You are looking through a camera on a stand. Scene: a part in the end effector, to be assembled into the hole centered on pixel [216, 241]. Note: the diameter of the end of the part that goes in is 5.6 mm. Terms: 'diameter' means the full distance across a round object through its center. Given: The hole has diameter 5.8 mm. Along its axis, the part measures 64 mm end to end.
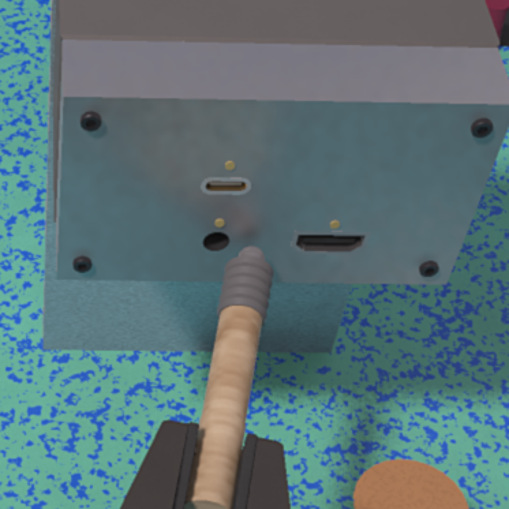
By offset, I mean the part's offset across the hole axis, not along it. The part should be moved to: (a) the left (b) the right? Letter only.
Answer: a
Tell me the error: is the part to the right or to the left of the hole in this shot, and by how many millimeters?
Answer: To the right, 7.4 millimeters
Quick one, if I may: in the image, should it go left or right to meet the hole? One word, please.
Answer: left
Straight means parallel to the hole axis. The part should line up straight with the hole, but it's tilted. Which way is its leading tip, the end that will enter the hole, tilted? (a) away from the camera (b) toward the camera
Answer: b
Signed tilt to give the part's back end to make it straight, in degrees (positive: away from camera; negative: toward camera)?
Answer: -2°
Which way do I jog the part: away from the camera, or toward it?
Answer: toward
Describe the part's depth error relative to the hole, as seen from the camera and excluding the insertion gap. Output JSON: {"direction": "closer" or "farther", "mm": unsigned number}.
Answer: {"direction": "farther", "mm": 2.2}
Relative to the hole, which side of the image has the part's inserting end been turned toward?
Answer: Right
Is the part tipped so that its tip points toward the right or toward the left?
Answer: Its tip points toward the right.
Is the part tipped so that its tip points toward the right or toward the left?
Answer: Its tip points toward the right.
